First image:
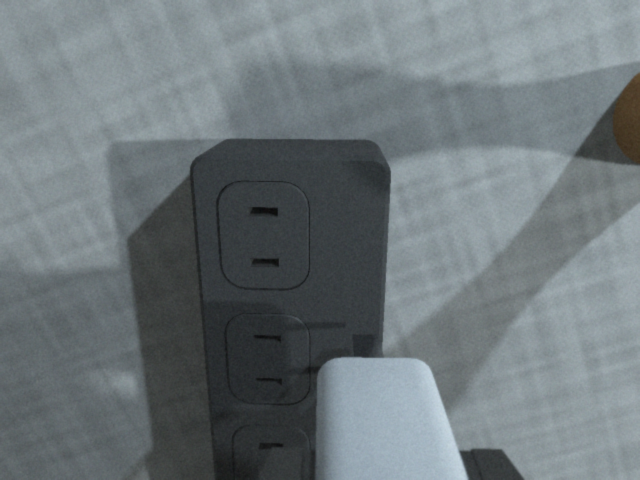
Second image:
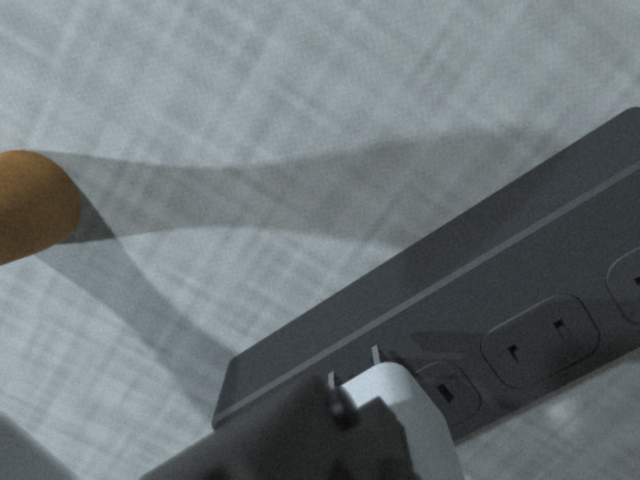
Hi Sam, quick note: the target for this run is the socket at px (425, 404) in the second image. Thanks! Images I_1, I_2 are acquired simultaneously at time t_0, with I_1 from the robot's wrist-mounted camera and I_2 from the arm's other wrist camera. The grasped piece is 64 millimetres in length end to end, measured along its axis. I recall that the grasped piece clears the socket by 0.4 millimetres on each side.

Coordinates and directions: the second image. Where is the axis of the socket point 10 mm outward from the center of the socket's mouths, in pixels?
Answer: [432, 432]
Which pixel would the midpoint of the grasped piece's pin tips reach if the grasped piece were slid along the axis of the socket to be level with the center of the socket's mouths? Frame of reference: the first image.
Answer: [363, 345]
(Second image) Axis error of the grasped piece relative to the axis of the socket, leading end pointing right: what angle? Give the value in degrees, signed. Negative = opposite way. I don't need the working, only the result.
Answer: -0.8
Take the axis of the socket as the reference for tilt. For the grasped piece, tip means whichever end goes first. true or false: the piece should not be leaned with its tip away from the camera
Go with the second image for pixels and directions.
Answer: true
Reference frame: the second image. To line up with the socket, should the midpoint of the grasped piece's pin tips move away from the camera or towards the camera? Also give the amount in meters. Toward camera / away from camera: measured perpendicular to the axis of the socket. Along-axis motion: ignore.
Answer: away, 0.0202 m
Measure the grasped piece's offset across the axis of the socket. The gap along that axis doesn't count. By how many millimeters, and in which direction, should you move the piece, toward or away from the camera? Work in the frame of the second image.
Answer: 20.2 mm away from the camera
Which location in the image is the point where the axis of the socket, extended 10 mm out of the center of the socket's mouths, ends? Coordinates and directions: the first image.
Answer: [262, 383]
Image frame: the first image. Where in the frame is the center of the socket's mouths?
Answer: [267, 360]
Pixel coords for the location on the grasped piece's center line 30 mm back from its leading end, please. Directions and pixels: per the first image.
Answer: [377, 452]
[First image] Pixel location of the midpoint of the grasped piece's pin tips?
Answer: [364, 359]
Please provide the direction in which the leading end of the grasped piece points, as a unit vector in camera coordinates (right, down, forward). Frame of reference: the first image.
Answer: [0.01, -0.35, 0.94]
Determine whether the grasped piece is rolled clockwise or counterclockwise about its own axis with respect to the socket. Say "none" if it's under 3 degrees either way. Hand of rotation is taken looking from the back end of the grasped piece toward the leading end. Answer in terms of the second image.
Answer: none
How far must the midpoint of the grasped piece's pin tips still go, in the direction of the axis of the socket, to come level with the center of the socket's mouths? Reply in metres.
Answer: 0.0063 m
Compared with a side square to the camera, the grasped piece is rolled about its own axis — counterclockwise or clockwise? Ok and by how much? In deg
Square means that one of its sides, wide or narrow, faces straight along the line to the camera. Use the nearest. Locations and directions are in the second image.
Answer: counterclockwise, 29.0 degrees
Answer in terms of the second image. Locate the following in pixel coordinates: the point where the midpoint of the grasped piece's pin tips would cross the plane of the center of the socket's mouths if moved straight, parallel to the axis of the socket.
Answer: [358, 352]
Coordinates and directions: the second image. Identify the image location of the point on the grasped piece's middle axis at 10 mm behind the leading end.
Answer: [362, 393]
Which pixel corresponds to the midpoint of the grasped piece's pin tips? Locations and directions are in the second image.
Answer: [359, 367]
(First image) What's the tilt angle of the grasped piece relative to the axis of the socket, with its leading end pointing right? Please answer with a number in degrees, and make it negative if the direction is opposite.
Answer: -1.7
